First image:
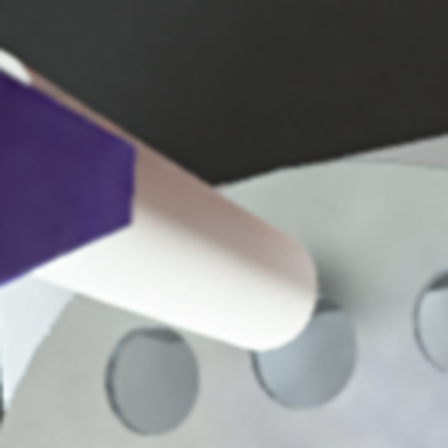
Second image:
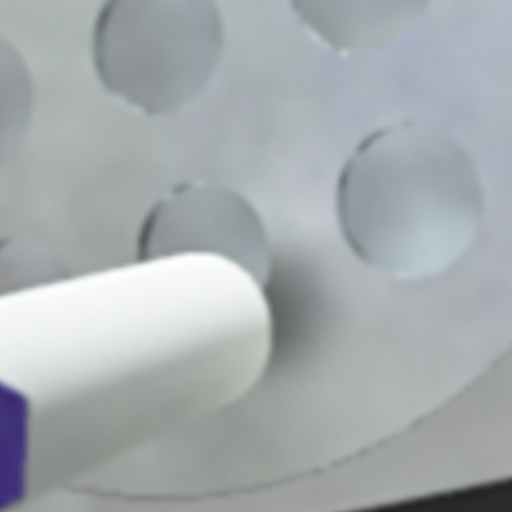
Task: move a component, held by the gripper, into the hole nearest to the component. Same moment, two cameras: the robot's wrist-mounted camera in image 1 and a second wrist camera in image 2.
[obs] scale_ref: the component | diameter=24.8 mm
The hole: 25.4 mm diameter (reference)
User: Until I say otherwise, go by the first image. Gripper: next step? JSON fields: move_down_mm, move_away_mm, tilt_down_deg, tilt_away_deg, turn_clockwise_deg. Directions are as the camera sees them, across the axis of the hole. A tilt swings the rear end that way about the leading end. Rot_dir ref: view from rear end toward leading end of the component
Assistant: {"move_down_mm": 9.6, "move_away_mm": -8.0, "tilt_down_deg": 1, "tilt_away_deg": 0, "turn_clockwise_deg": 0}
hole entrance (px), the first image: [303, 351]
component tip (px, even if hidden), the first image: [263, 289]
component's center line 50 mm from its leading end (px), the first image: [156, 239]
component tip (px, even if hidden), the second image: [203, 330]
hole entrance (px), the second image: [202, 255]
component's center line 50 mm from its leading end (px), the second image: [60, 382]
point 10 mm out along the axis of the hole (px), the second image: [179, 260]
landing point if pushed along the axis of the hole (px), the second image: [231, 321]
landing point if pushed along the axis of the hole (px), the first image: [285, 298]

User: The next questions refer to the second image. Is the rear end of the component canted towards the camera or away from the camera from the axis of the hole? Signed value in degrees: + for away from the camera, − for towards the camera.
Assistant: 0

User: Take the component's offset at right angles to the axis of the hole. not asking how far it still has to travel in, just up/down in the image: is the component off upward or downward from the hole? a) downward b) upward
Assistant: a

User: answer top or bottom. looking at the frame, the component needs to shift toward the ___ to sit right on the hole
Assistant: top
